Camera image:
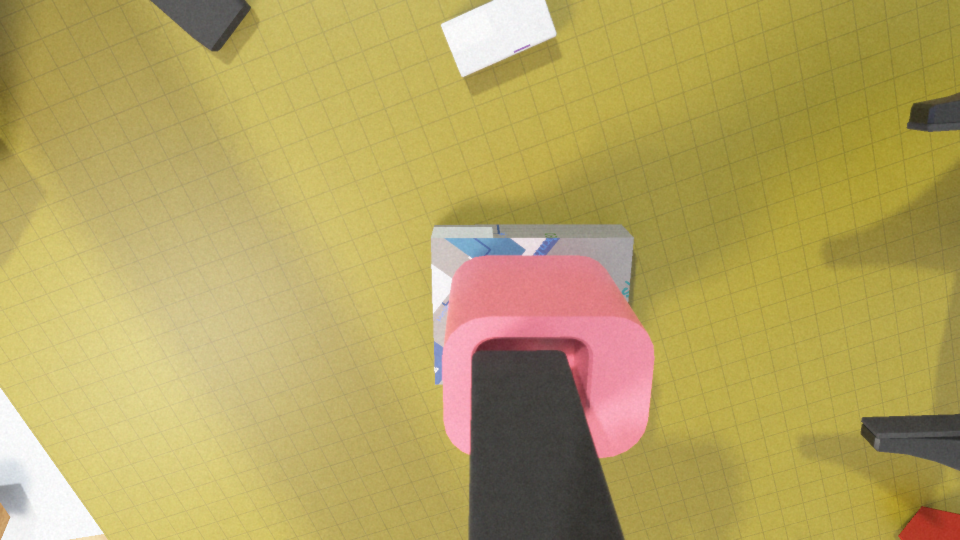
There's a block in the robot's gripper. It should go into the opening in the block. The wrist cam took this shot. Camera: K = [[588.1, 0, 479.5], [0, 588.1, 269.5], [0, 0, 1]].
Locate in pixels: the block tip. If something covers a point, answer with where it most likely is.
(518, 391)
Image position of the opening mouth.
(531, 391)
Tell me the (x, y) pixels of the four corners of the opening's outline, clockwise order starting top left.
(474, 340), (590, 339), (584, 439), (474, 439)
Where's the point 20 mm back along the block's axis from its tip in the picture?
(524, 438)
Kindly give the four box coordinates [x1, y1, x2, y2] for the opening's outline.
[474, 339, 590, 439]
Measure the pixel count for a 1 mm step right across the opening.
4.0
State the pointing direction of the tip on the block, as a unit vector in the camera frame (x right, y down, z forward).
[-0.01, -0.32, 0.95]
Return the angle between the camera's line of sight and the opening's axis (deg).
31
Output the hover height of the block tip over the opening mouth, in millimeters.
0.2
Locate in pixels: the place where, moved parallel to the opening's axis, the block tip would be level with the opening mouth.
(518, 390)
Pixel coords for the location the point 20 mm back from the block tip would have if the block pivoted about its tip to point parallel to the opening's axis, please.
(524, 438)
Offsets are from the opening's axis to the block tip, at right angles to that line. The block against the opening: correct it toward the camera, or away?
away
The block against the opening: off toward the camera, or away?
toward the camera
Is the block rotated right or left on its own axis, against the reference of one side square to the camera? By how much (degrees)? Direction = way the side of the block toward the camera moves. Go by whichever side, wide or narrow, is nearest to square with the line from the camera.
8° right
